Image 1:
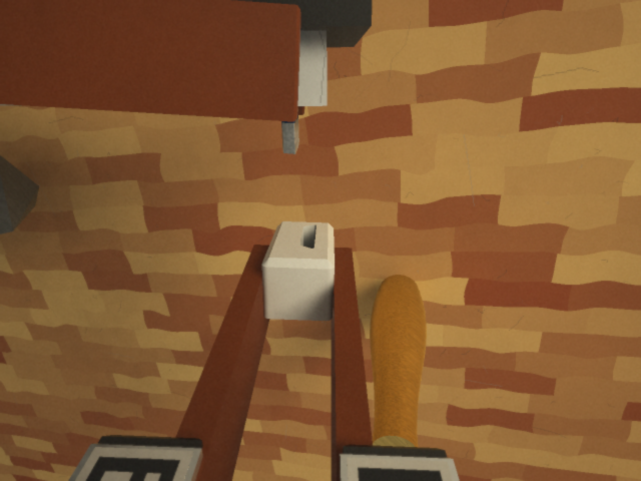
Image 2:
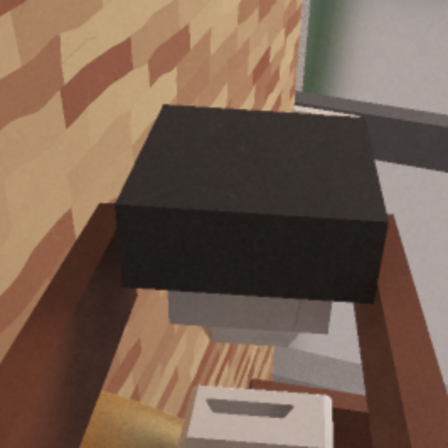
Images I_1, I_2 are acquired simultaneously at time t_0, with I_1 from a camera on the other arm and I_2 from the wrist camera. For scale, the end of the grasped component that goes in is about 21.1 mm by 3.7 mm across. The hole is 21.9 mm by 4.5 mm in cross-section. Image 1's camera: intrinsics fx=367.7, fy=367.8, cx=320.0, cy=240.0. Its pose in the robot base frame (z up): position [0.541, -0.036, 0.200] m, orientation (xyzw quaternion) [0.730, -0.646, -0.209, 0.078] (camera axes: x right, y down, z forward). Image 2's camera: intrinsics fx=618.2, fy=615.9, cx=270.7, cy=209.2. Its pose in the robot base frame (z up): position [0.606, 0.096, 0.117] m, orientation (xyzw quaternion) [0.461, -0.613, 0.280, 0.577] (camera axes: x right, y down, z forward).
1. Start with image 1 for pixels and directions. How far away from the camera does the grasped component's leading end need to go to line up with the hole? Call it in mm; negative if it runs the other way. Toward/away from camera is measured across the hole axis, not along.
0
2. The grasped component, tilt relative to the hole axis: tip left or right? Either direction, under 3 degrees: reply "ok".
ok
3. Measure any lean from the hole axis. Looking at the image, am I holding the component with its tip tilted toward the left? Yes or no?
No
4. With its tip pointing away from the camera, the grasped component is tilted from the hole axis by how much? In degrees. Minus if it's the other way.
0.9
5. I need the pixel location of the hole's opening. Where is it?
(308, 235)
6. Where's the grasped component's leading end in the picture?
(291, 148)
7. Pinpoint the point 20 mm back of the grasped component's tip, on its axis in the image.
(288, 74)
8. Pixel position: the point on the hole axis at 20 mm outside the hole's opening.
(309, 173)
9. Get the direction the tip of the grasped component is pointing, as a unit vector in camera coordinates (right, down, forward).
[0.01, 0.93, 0.38]
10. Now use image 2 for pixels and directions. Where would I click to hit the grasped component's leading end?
(249, 338)
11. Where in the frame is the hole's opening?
(249, 408)
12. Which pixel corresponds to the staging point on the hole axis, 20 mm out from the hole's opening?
(250, 346)
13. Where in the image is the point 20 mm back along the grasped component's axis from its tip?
(253, 264)
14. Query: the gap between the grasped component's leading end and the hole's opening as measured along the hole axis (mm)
27
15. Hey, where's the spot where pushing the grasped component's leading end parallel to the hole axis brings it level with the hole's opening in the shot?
(247, 426)
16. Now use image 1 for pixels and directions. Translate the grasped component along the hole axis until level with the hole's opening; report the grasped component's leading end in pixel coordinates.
(291, 234)
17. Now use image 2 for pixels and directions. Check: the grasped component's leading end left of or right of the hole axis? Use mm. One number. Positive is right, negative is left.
0
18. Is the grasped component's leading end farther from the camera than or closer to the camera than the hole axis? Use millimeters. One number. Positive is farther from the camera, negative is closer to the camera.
-5
